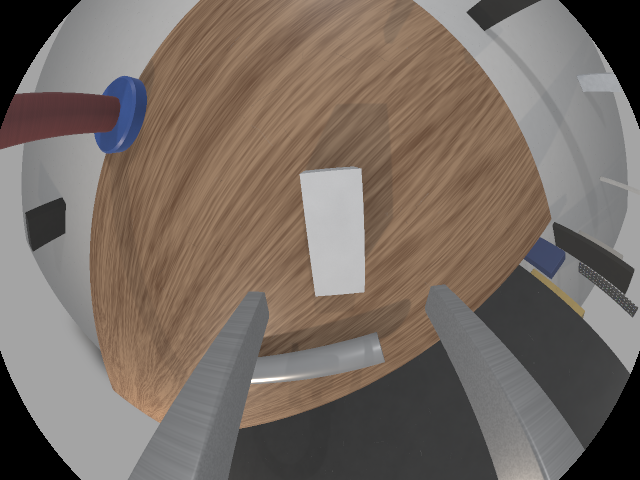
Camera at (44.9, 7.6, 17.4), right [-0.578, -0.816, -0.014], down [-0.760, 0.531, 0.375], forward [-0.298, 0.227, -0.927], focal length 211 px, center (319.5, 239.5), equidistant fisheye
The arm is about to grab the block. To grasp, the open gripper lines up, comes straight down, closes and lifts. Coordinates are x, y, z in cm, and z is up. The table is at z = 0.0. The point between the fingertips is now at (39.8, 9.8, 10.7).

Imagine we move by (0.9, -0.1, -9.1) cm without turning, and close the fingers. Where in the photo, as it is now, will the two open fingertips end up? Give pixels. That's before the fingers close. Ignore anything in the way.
(287, 220) and (374, 219)

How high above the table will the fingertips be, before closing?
1.6 cm

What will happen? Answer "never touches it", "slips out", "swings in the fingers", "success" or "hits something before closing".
success

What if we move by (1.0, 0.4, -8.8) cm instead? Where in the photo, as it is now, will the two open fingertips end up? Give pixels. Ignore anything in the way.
(282, 224) and (370, 222)

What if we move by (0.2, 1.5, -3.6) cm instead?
(261, 273) and (379, 271)

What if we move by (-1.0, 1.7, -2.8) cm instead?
(269, 296) and (389, 294)

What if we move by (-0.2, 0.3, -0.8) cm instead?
(269, 298) and (416, 293)

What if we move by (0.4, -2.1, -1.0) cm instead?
(302, 260) and (452, 254)

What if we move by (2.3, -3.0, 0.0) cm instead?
(288, 219) and (469, 218)

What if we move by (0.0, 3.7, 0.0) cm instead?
(217, 330) and (356, 335)

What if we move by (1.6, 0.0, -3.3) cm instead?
(261, 243) and (392, 241)
